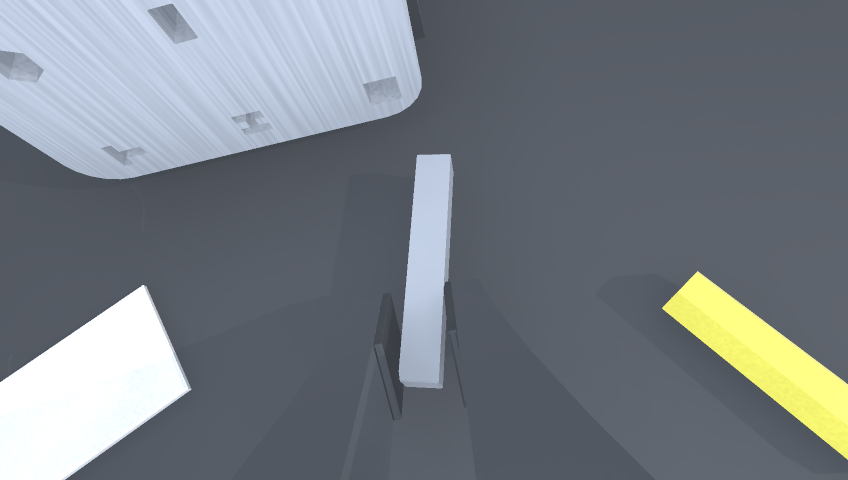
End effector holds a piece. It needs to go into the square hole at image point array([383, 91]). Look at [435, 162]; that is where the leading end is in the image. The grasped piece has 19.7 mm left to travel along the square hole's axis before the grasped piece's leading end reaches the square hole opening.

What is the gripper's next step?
Tilt the piece's rear end 13° right, pivoting on its leading end. Twist it 2° counterclockwise, as seen from its rear end. Shift the piece 9.8 mm left and 6.1 mm towards the camera. Then guide it straight in.
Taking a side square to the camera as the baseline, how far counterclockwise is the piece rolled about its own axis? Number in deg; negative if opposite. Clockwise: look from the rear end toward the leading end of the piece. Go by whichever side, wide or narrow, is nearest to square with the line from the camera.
9
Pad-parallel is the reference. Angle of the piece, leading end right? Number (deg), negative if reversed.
13
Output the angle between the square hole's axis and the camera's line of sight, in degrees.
48°
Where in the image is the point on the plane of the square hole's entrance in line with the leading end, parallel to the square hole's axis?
[423, 100]
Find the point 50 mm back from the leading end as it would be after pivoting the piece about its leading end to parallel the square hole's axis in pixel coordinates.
[475, 366]
